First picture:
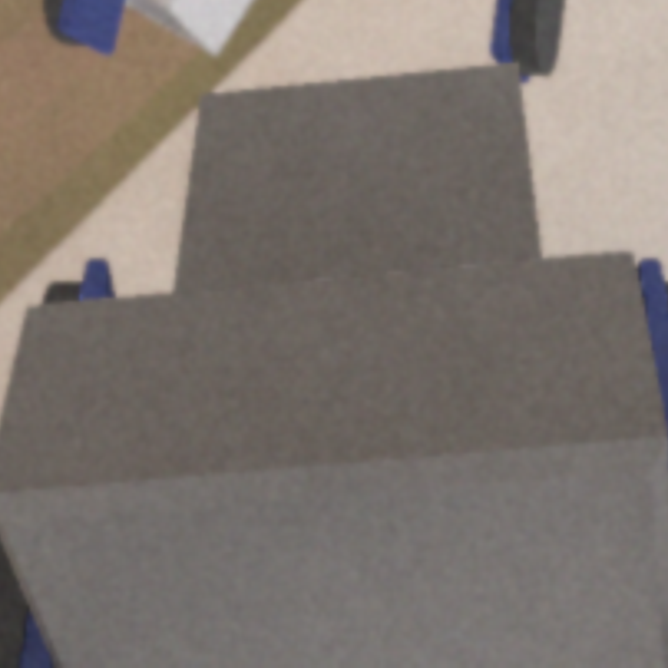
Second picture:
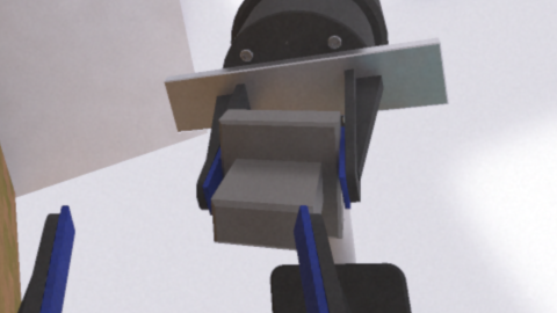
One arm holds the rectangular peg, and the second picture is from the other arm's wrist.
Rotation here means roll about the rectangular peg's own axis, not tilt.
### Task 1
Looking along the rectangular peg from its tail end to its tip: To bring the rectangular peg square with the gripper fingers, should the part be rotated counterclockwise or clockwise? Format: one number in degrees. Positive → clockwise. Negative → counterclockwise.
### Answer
8

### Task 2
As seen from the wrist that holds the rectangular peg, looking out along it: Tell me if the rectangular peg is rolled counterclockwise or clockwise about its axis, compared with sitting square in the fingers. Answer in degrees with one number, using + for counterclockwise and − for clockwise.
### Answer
8

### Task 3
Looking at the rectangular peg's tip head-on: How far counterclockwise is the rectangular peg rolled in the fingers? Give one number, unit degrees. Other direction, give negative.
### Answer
-8

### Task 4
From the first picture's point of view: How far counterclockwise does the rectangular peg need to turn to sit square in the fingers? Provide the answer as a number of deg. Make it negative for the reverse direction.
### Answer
-8
